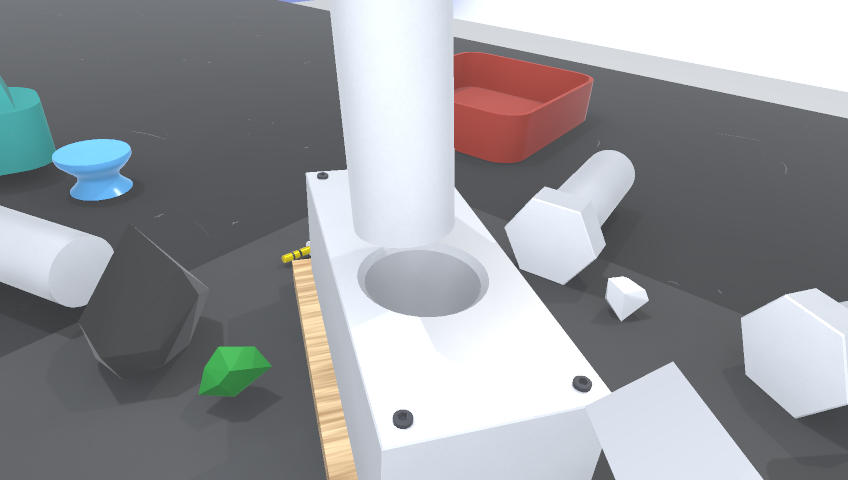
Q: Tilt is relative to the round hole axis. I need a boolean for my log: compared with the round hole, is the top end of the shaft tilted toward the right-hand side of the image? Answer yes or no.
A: no
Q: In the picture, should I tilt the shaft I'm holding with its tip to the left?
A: Yes
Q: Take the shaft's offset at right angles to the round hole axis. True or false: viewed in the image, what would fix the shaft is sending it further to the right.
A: True
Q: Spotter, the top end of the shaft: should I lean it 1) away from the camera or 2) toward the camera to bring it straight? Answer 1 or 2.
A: 2
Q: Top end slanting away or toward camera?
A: away
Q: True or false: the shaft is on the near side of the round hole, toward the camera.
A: False
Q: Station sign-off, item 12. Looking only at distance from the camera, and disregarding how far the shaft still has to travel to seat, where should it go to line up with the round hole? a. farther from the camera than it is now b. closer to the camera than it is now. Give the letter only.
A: b
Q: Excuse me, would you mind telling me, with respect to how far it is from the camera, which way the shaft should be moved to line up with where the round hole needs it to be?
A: Nearer the camera
